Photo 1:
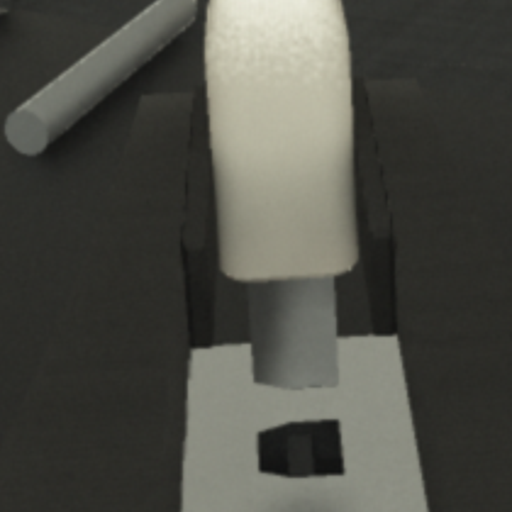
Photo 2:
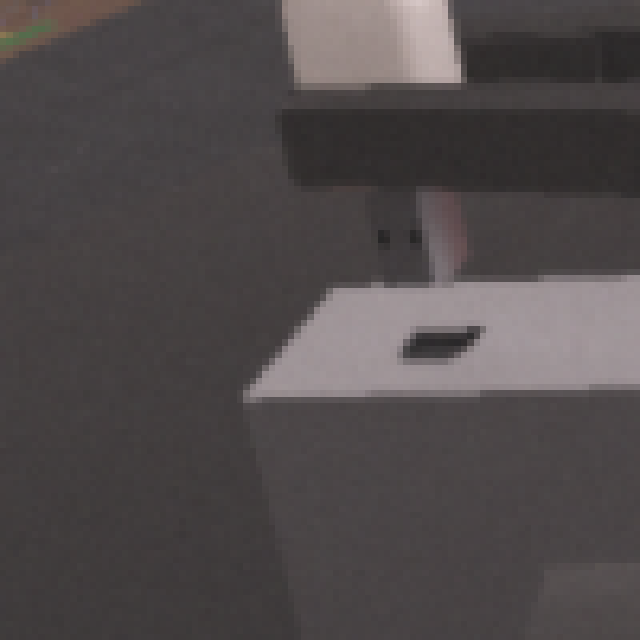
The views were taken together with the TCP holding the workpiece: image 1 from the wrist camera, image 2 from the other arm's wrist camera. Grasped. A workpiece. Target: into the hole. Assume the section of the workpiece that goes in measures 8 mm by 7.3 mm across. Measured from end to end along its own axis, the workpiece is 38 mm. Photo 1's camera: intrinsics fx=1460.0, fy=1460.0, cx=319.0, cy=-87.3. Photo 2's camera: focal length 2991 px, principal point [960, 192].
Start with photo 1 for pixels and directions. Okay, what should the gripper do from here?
It's lined up and straight, so push it straight in.
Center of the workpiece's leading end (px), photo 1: [295, 364]
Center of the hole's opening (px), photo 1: [299, 448]
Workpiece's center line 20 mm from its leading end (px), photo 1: [283, 154]
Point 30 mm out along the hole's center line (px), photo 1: [282, 137]
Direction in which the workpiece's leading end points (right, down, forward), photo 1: [0.05, 0.97, 0.26]
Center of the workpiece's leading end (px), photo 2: [423, 272]
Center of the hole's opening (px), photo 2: [438, 344]
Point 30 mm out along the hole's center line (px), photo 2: [381, 84]
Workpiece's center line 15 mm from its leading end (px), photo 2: [394, 142]
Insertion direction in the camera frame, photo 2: [0.13, 0.91, 0.39]
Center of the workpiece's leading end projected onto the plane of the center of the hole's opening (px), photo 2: [438, 344]
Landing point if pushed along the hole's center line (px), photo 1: [299, 448]
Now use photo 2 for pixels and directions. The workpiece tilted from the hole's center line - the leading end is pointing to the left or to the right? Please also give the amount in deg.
0°
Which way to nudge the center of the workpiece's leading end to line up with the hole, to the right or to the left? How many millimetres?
0.0 mm
